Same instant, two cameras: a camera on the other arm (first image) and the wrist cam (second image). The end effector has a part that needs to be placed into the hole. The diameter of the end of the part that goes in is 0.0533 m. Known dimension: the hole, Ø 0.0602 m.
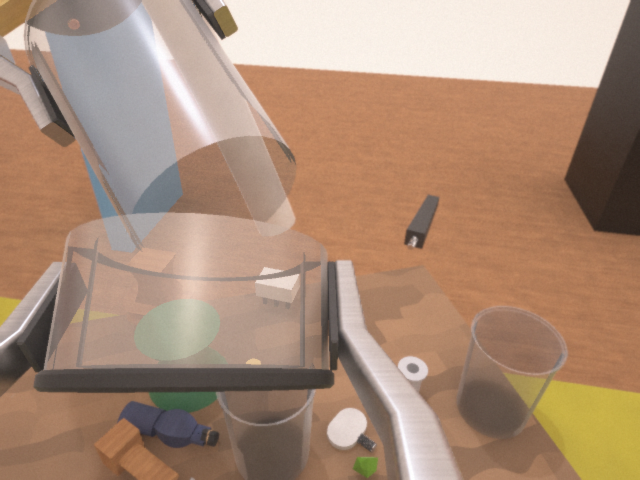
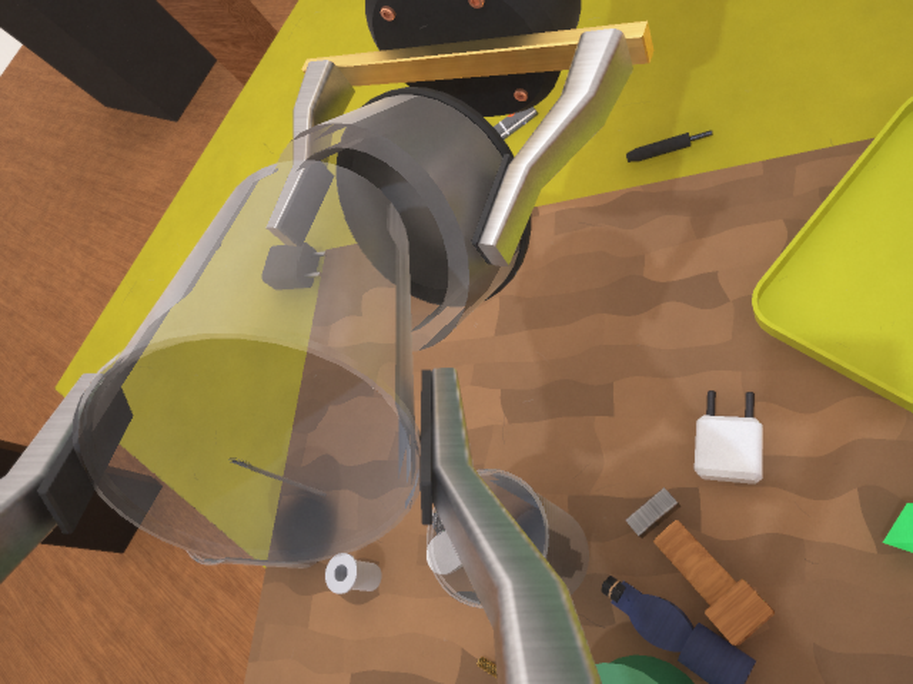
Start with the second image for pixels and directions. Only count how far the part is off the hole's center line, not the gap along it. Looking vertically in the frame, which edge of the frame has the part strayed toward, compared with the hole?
The top edge
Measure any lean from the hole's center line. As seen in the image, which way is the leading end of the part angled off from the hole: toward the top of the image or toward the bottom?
top
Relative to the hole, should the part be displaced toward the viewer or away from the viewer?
Toward the viewer
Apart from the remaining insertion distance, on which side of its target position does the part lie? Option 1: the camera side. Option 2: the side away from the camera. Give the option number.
2
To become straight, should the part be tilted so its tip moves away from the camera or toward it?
It should be tilted so its tip moves toward the camera.
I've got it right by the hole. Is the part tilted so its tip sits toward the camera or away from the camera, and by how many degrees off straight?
Tip away from the camera, 26°
